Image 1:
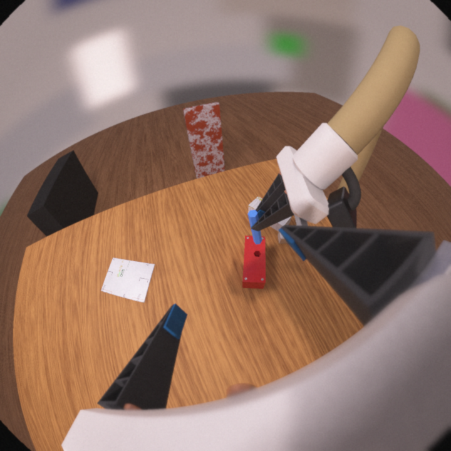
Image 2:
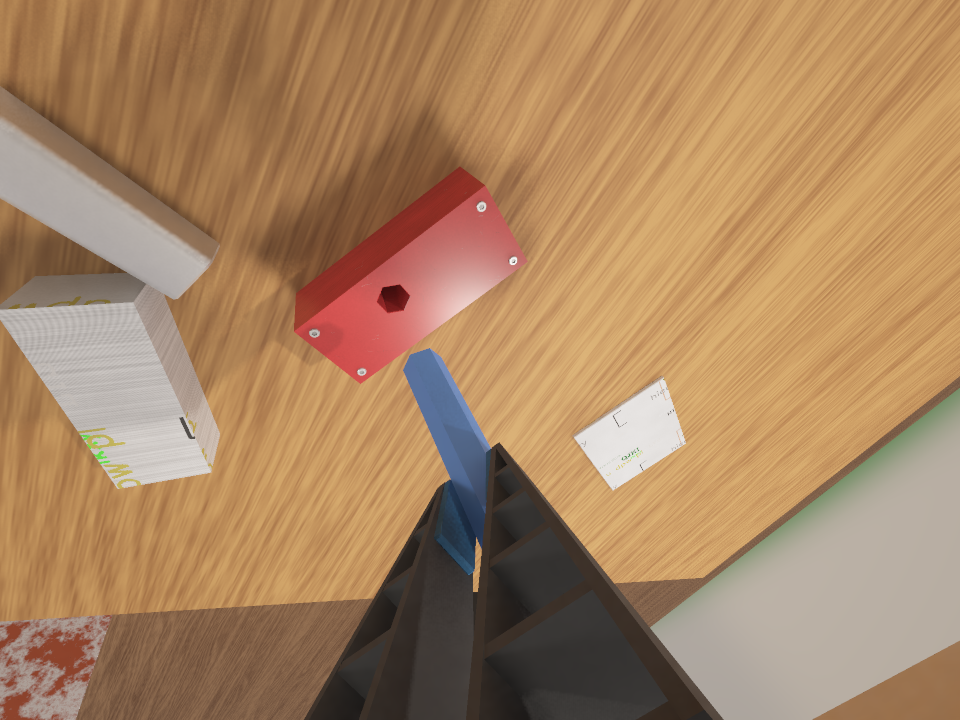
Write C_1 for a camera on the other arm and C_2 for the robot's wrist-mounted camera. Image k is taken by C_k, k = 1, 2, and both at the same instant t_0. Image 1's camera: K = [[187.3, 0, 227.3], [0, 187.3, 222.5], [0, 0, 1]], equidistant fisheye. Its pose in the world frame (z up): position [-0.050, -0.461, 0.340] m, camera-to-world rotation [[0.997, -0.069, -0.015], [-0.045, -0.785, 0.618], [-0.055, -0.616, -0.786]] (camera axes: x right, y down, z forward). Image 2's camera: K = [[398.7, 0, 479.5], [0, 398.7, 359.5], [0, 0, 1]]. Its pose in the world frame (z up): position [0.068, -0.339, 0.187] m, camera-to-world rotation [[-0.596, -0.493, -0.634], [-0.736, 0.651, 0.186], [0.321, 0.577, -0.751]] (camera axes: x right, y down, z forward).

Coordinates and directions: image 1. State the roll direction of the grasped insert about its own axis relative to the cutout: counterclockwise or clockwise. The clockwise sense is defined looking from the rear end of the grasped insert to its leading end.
counterclockwise

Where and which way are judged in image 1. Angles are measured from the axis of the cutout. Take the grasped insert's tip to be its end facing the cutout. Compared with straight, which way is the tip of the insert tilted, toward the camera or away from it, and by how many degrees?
Away from the camera, 2°

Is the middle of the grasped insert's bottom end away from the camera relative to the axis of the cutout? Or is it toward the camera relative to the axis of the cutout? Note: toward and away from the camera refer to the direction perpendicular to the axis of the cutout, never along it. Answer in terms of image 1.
toward

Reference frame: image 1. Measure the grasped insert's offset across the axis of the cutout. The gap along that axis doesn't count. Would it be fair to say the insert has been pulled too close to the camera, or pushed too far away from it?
pulled

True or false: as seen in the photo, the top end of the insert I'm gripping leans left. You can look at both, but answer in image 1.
True

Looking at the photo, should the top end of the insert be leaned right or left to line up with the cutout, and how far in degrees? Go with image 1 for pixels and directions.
Right, 10°

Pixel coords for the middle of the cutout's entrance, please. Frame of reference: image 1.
(257,253)

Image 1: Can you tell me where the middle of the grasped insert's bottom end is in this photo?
(257,241)

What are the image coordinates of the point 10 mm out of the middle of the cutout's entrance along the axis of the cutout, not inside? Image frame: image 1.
(257,251)

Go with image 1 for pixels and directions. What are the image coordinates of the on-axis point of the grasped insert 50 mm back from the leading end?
(254,223)

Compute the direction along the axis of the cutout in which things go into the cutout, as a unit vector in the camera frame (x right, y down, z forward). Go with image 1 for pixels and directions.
[0.05, 0.62, 0.79]

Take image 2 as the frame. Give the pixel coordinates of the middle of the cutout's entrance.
(393,299)

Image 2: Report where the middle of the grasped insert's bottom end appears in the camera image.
(422,363)

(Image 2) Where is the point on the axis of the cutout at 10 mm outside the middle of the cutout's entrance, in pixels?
(397,310)

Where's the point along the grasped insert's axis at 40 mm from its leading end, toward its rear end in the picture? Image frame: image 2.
(468,458)

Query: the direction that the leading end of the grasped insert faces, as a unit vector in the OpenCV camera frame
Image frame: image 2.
[-0.42, -0.65, 0.63]

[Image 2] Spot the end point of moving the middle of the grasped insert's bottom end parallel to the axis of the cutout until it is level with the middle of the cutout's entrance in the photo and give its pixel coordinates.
(399,301)

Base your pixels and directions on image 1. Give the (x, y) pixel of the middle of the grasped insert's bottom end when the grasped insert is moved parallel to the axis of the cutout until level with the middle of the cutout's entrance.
(256,254)
